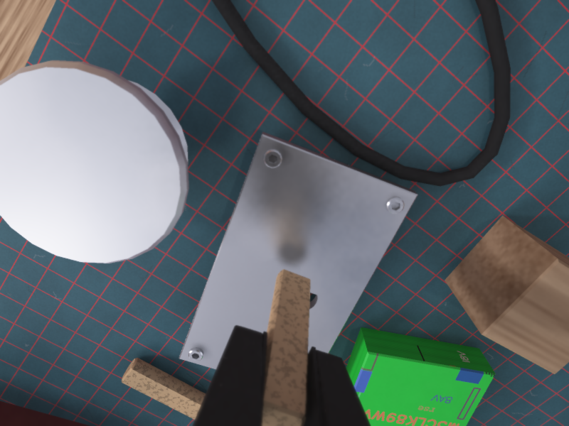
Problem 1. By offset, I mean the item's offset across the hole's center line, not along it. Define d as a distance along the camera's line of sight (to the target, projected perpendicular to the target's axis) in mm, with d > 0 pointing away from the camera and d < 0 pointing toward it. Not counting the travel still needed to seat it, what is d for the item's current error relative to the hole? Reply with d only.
-13

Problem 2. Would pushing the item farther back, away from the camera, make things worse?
No

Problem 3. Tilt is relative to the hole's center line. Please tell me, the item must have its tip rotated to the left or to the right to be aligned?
To the left.

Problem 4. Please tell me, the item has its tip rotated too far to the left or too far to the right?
Too far to the right.

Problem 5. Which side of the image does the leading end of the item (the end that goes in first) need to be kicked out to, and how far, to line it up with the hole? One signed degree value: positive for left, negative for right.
4.7°

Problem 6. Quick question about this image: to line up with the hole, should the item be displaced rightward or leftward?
It should be displaced rightward.
